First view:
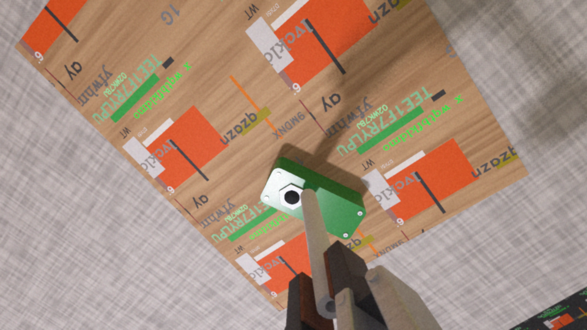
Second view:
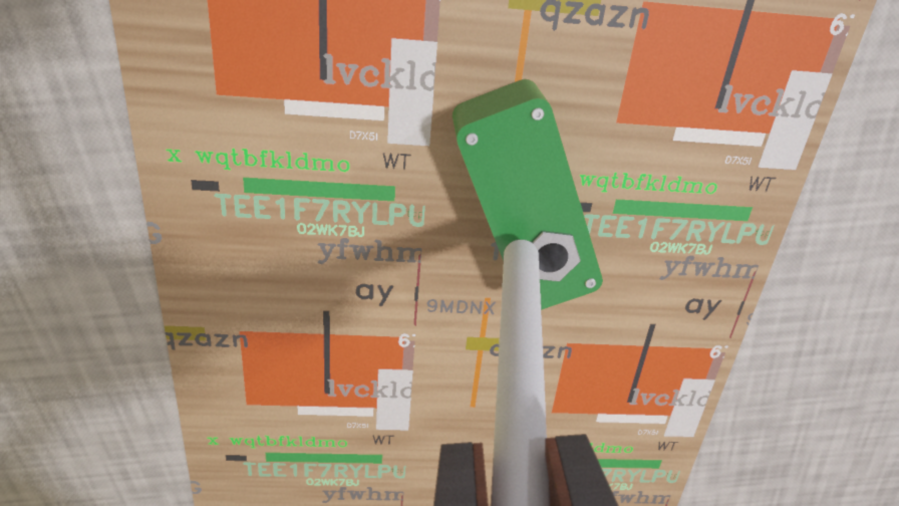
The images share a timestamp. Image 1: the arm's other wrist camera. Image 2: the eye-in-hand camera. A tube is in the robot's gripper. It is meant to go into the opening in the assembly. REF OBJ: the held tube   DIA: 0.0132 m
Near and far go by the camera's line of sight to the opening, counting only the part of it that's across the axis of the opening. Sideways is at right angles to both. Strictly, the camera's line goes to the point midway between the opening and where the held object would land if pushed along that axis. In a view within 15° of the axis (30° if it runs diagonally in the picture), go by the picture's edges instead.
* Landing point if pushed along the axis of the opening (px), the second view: (518, 246)
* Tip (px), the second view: (521, 254)
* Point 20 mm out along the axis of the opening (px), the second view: (562, 284)
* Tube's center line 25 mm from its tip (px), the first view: (310, 208)
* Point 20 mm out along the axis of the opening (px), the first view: (289, 209)
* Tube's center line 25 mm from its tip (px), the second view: (520, 289)
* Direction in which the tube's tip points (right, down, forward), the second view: [0.10, -0.48, 0.87]
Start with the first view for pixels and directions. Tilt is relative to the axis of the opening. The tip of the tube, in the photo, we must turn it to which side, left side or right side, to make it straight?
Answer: right
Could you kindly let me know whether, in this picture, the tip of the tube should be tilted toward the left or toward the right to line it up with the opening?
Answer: The tip should be tilted toward the right.
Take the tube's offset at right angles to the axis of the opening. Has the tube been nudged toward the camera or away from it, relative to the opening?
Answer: Toward it
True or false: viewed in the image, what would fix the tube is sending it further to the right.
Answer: False
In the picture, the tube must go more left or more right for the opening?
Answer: More left
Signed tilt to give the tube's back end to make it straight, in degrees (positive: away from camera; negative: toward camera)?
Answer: +7°
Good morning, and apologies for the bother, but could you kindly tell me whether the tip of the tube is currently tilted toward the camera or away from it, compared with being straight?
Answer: Away
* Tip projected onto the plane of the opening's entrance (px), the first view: (308, 192)
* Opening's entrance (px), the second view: (551, 258)
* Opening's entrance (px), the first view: (291, 197)
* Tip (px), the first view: (308, 196)
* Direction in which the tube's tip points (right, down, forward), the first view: [-0.03, -0.26, 0.96]
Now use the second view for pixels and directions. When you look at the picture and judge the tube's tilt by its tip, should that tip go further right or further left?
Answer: The tip should go further left.
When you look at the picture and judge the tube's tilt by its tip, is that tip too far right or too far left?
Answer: The tip is too far right.
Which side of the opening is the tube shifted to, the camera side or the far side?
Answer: The camera side, 10 mm.
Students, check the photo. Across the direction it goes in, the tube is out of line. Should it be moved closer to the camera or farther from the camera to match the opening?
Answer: Farther
